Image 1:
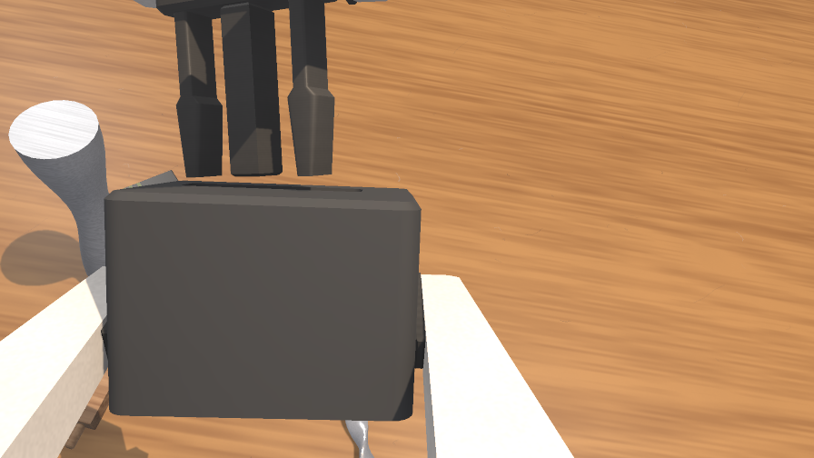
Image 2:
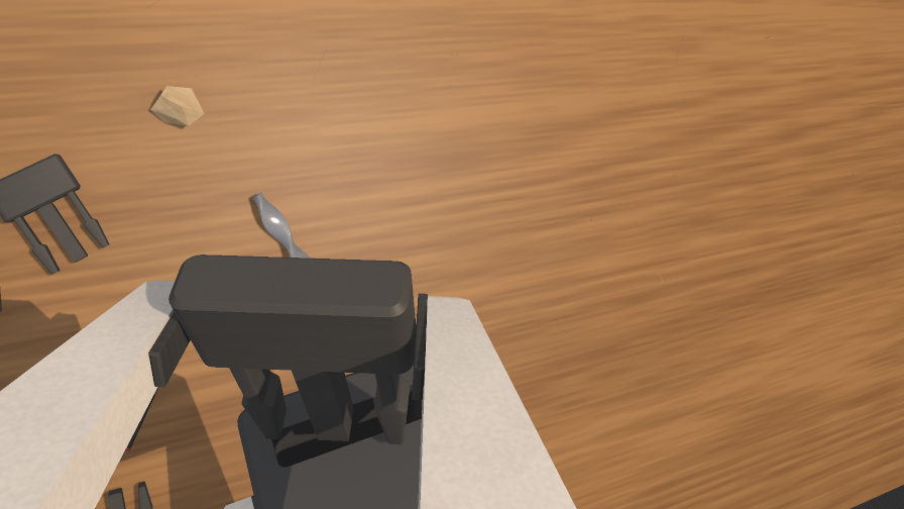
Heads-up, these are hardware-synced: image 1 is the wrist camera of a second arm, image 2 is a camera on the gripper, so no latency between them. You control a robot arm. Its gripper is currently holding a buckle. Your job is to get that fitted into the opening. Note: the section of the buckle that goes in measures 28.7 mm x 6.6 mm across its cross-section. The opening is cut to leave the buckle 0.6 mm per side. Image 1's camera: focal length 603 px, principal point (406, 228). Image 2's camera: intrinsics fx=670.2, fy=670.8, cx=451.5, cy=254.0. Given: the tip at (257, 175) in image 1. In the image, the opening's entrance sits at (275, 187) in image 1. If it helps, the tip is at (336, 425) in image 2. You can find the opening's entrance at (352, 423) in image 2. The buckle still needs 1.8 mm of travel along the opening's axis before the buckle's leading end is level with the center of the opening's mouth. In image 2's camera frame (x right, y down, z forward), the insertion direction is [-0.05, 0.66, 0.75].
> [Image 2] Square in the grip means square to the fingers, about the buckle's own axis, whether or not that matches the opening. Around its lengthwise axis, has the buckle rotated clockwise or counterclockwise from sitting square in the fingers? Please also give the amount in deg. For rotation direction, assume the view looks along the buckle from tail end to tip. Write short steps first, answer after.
Across its tip, its midline runs from (268, 422) to (404, 427)
Square in the fingers, that would run from (268, 424) to (405, 425)
So it's rolled about 2° clockwise
Answer: clockwise, 2°

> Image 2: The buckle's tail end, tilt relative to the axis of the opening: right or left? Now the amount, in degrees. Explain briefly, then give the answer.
Tip at (336, 425)
30 mm back along its center line: (308, 338)
If it were straight, that would be at (321, 334)
The difference has a component of 13.1 px left
At about 6.66 px/mm, that's 13.1 / 6.66 = 2.0 mm
Its tail end leans asin(2.0 / 30) = 4° that way, so its tip points right
Answer: left, 4°

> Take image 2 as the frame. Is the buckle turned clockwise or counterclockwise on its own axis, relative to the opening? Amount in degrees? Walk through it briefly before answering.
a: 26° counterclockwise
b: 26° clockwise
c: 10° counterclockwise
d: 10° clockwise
Across its tip, its midline runs from (268, 422) to (404, 427)
Matched to the opening, that would run from (268, 450) to (401, 400)
So it's rolled about 26° clockwise
Answer: b

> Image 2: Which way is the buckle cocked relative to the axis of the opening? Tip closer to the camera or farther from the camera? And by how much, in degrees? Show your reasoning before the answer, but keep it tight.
Tip at (336, 425)
30 mm back along its center line: (308, 338)
If it were straight, that would be at (321, 334)
The difference has a component of 1.4 px closer to the camera
At about 5.38 px/mm, that's 1.4 / 5.38 = 0.3 mm
Its tail end leans asin(0.3 / 30) = 1° that way, so its tip points farther from the camera
Answer: farther, 1°

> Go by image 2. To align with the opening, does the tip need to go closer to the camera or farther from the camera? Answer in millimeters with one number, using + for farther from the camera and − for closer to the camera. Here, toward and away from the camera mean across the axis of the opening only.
0.6

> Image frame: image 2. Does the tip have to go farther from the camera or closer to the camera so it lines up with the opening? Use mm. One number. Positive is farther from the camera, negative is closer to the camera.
0.6

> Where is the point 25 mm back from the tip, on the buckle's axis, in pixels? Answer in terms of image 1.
(248, 23)

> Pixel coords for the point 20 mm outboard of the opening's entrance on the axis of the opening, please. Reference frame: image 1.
(276, 67)

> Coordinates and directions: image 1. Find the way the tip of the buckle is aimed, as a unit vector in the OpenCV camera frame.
[0.03, 0.99, 0.13]

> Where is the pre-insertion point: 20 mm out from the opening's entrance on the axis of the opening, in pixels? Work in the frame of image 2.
(345, 368)

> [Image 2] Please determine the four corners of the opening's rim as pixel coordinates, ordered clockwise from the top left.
(269, 432), (417, 382), (432, 415), (279, 469)

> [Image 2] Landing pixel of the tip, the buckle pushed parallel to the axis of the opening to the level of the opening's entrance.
(337, 429)

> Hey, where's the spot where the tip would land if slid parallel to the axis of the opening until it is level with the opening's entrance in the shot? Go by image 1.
(257, 186)
